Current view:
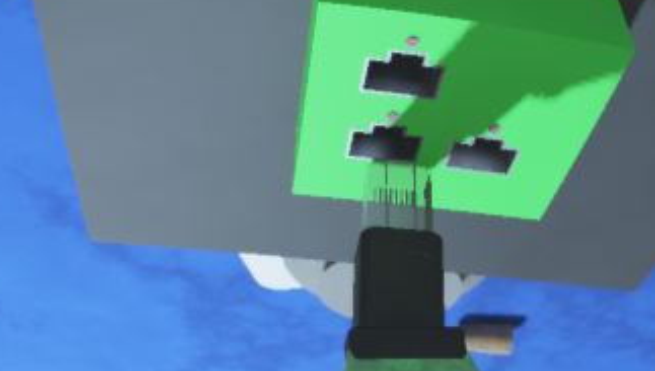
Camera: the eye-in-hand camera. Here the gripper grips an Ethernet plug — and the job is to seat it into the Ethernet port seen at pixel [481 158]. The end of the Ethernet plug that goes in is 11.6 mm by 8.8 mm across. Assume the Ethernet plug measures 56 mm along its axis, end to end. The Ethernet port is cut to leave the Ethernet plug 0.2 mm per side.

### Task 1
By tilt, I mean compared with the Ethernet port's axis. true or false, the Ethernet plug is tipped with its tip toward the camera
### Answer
true
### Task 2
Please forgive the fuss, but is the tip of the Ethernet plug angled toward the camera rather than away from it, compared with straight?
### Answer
Yes
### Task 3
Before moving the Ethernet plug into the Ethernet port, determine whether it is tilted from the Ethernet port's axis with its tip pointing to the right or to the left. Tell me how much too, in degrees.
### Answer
right, 0.9°
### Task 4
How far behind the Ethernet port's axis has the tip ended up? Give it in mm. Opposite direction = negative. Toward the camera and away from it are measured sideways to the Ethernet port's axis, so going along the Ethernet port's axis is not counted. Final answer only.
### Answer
+0.2
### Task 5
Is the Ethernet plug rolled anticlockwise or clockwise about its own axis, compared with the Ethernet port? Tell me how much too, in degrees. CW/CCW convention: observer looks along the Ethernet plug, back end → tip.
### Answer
anticlockwise, 1.7°
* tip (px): [396, 176]
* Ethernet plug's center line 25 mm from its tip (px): [397, 298]
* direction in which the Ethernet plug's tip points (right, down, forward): [0.09, -0.90, 0.43]
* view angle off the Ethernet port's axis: 51.4°
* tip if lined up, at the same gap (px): [482, 170]
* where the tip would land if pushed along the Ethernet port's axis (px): [395, 164]
